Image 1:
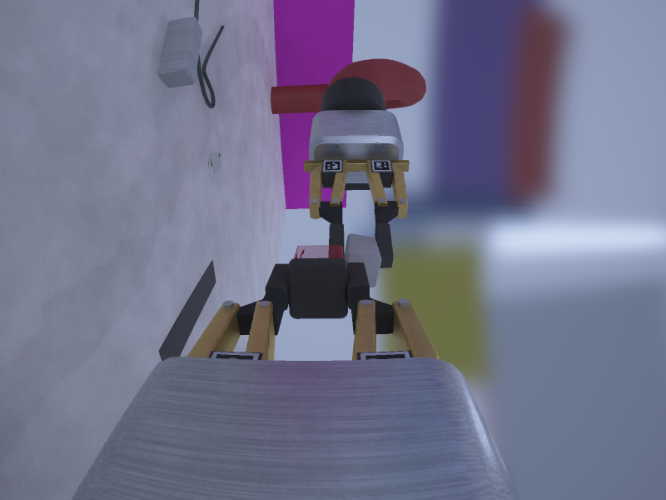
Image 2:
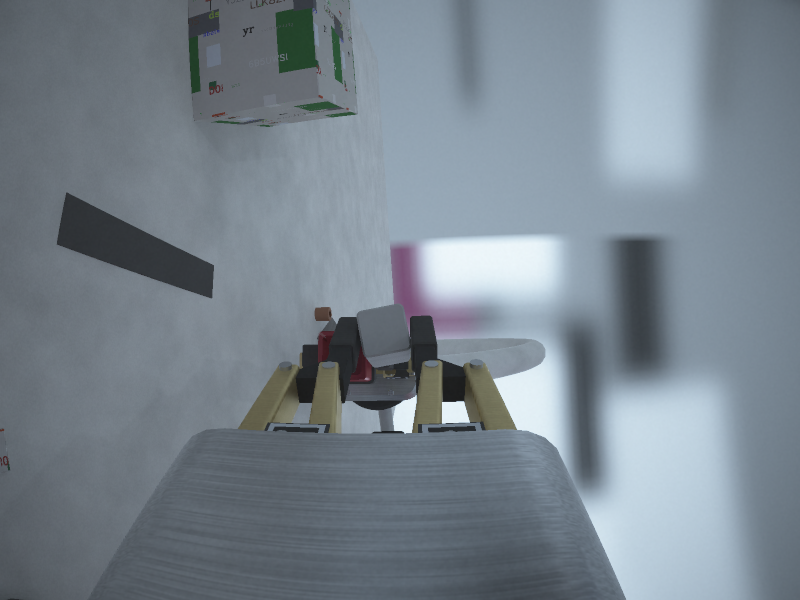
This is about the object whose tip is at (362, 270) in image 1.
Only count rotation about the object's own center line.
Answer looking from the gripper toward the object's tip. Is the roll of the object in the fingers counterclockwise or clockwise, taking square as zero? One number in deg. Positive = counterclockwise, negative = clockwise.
10.3

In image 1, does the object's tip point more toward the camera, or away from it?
Toward
